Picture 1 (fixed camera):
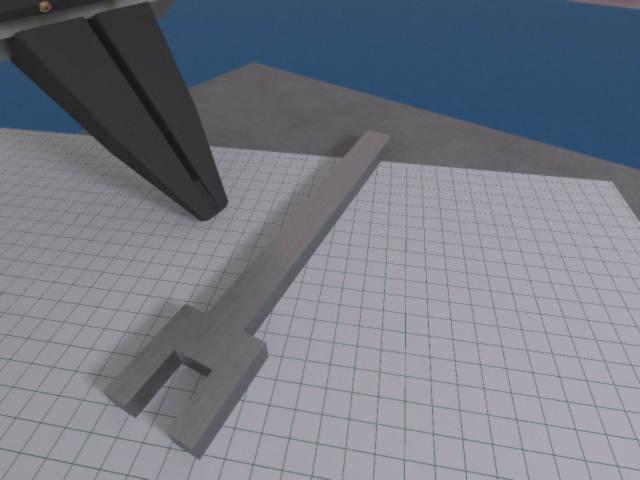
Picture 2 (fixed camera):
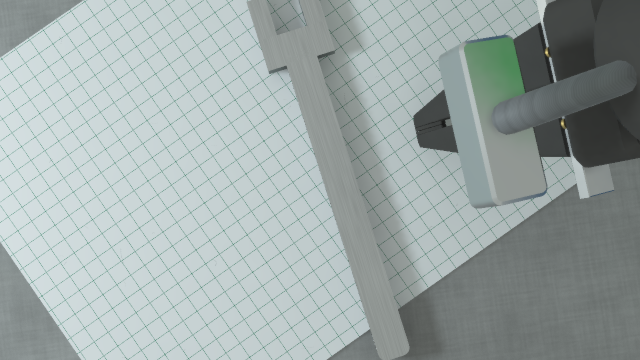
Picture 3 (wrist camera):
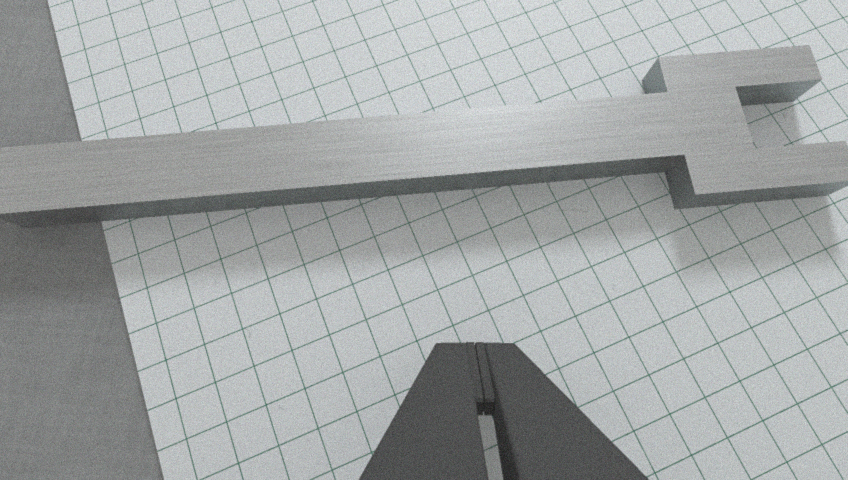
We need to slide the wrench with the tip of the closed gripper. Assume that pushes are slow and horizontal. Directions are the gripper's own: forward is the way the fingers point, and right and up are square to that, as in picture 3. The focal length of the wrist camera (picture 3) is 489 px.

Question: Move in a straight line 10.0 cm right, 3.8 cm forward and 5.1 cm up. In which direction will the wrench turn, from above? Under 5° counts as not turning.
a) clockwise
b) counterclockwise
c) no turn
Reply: b
